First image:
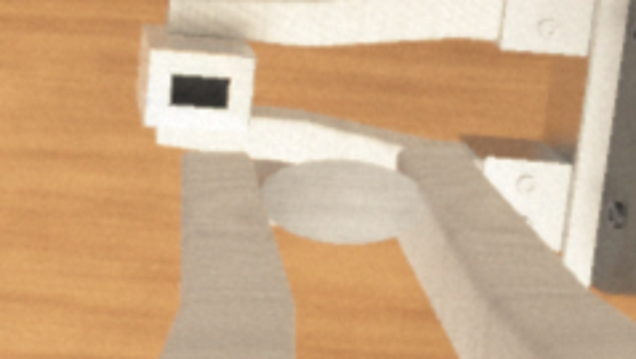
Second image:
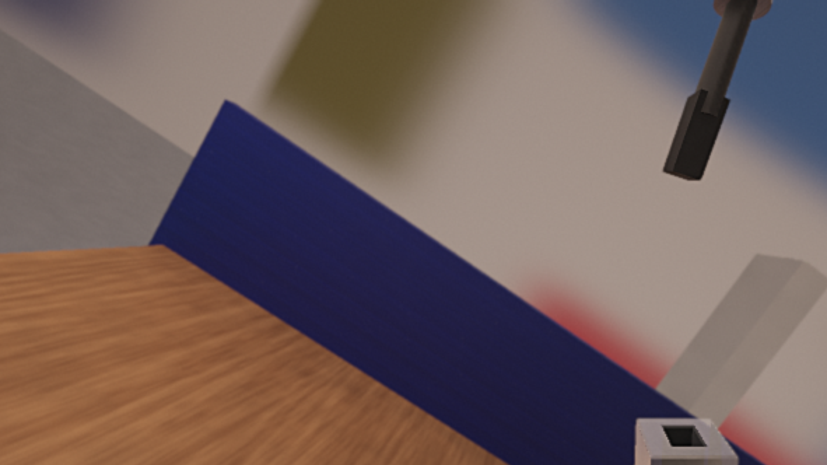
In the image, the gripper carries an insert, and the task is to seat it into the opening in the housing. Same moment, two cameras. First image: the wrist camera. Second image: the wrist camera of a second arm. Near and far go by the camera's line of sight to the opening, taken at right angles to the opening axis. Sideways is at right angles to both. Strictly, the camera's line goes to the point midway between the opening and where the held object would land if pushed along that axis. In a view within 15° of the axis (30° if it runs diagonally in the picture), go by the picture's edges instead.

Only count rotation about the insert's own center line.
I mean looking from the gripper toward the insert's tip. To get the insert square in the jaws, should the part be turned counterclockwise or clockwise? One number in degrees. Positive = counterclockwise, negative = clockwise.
3.6
